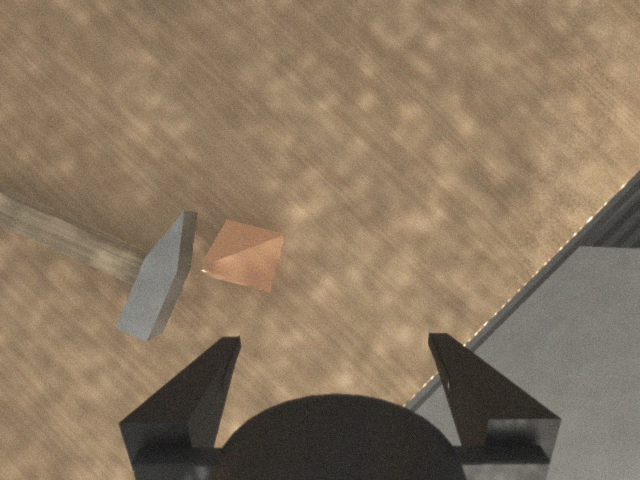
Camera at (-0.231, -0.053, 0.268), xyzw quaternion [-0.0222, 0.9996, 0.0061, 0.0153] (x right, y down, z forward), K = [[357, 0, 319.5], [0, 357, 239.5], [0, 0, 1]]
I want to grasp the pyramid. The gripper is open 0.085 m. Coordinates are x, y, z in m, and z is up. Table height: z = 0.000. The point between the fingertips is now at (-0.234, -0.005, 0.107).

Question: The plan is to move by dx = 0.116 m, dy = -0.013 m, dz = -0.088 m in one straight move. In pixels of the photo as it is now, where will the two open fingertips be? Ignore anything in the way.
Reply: (110, 277) and (228, 275)

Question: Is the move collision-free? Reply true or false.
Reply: false

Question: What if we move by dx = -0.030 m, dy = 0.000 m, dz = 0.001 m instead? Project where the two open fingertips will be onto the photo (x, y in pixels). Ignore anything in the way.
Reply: (305, 345) and (497, 342)

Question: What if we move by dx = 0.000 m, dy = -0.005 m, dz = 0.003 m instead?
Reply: (239, 332) and (430, 328)

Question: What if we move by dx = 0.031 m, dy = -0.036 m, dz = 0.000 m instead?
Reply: (175, 260) and (361, 255)

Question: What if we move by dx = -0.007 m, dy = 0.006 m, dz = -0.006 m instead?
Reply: (257, 350) and (437, 348)
